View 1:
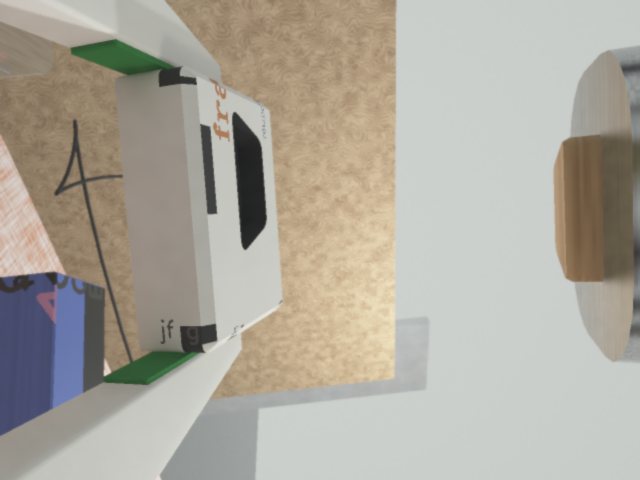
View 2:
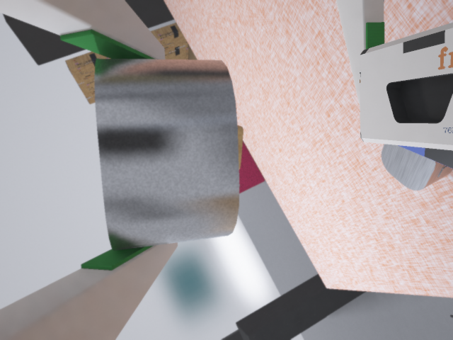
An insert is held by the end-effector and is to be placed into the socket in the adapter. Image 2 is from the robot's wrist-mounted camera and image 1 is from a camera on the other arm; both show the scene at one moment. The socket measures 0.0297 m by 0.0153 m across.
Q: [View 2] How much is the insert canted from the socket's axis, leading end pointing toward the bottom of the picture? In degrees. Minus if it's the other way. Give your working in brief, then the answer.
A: Leading end at (231, 146)
30 mm back along its center line: (138, 151)
If it were straight, that would be at (138, 156)
The difference has a component of 4.8 px toward the top of the picture
At about 3.23 px/mm, that's 4.8 / 3.23 = 1.5 mm
Its tail end leans asin(1.5 / 30) = 3° that way, so its leading end points toward the bottom of the picture
Final answer: 3
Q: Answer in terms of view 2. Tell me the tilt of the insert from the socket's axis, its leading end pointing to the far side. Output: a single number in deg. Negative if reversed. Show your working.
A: If it were straight, the insert would be seen about 75° from end-on
It's seen about 74° from end-on
Its tail end leans 75 - 74 = 1° to the near side, so its leading end points to the far side
Final answer: 1
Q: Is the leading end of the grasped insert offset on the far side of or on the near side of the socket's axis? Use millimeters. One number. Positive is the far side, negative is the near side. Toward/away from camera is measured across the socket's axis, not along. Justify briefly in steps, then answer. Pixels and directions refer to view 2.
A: View 2: leading end at (231, 146), socket at (417, 101)
View 1: leading end at (559, 209), socket at (251, 182)
Let g be the gap along the axis, d the offset away from view 2's camera, and s the offset downward in view 2
s ≈ 9.2 mm
In view 2 it looks 53.6 mm out along the axis: 0.71 g + 0.7 d - 0.03 s = 53.6
In view 1 it looks 10.8 mm across the axis (down is positive): 1.0 d = 10.8
Solving: g = 65.2 mm, d = 10.8 mm
Final answer: 10.8
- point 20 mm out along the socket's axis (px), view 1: (336, 175)
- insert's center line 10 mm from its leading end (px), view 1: (614, 206)
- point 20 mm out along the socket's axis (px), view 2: (367, 105)
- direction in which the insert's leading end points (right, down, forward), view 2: [0.96, -0.07, 0.25]
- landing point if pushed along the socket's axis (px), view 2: (395, 128)
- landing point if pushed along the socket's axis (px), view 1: (270, 224)
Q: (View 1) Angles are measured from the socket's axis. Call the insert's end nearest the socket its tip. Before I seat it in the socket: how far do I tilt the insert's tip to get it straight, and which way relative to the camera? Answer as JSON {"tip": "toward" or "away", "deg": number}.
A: {"tip": "toward", "deg": 3}
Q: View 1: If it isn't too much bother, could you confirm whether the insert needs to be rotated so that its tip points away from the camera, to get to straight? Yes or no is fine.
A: No
